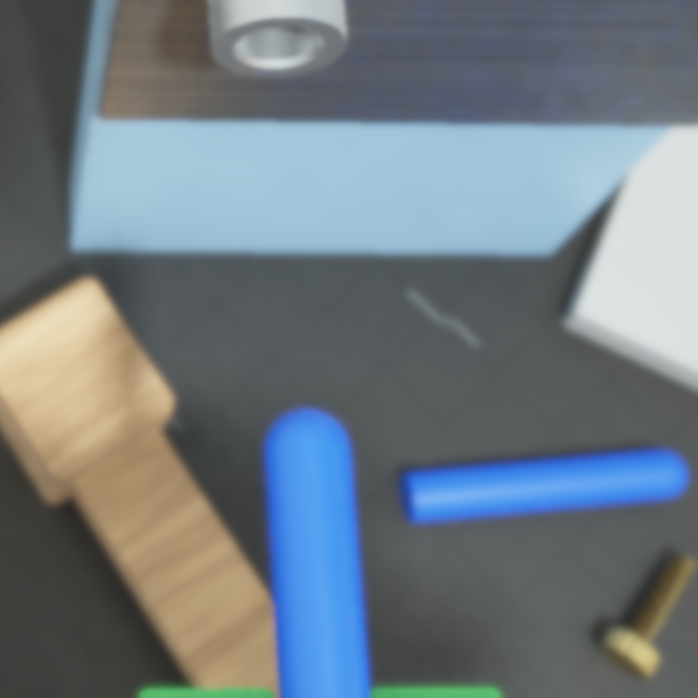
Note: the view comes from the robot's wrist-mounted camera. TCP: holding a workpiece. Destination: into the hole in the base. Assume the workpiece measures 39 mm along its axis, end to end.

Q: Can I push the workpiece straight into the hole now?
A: Yes. It's lined up and straight, so slide it straight in.

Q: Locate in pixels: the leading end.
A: (304, 410)

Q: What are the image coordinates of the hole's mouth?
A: (278, 48)

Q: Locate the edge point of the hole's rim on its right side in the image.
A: (318, 45)

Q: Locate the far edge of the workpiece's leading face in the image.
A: (304, 415)

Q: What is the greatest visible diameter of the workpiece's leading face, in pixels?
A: 38

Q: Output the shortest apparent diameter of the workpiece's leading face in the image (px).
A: 9

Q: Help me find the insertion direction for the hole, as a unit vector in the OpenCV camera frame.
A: [-0.01, -0.91, 0.41]

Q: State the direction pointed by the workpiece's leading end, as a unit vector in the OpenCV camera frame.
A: [-0.01, -0.91, 0.41]

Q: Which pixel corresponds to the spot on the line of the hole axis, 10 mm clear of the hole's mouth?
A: (286, 156)

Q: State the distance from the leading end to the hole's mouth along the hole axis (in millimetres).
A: 31.1

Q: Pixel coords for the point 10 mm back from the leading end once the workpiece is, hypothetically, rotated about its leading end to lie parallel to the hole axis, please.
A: (313, 543)

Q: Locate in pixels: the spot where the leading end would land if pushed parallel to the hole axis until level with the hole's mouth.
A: (278, 48)
